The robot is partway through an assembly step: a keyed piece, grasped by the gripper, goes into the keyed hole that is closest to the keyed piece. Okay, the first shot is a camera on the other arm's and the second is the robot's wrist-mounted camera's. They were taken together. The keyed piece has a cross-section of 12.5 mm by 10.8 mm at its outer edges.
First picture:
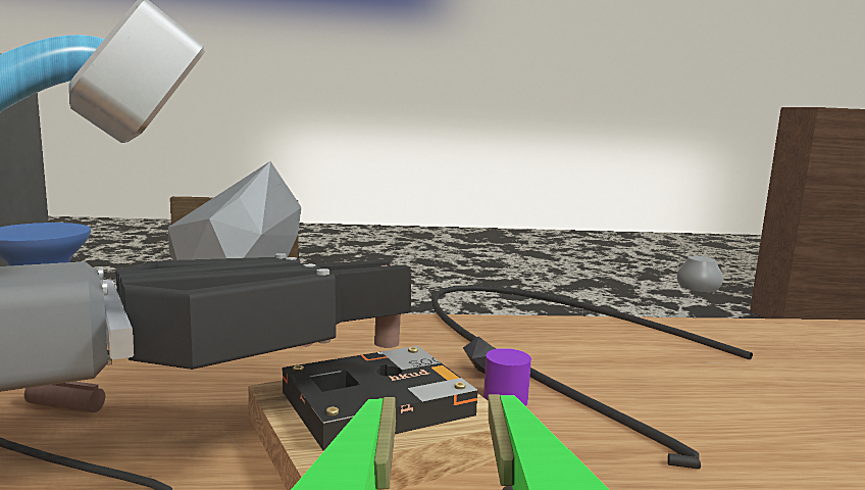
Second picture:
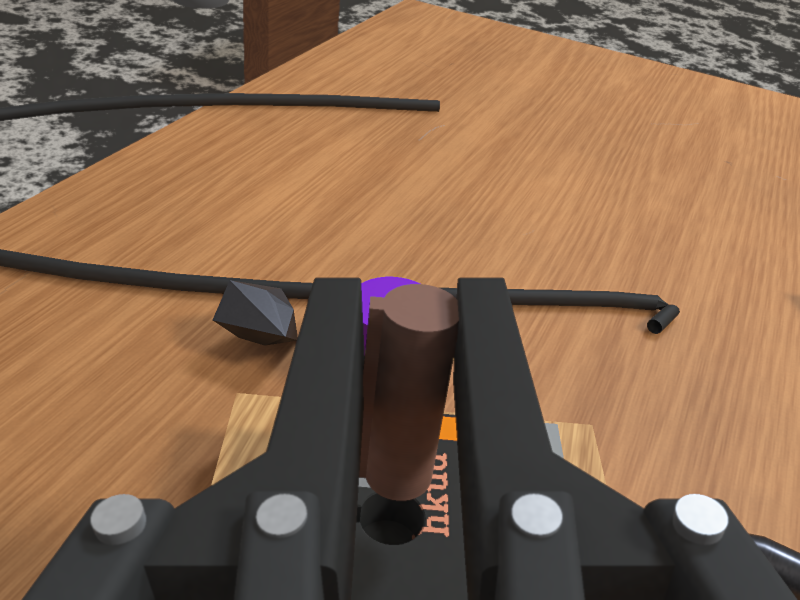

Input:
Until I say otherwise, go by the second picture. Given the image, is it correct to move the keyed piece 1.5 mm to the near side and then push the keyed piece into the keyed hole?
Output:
No. That move goes the wrong way. Move the keyed piece 1.5 mm to the far side. Then guide it straight in.
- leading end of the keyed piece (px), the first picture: (386, 343)
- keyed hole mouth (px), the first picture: (389, 370)
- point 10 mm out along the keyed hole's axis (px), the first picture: (389, 349)
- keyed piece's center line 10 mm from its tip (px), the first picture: (387, 321)
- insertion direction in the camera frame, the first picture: [-0.04, 0.98, 0.21]
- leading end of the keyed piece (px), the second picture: (398, 473)
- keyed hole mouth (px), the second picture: (391, 516)
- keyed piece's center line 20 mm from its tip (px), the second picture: (411, 380)
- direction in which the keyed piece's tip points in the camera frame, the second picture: [-0.11, 0.80, 0.58]
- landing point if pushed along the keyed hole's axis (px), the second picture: (390, 523)
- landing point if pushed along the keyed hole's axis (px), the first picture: (385, 371)
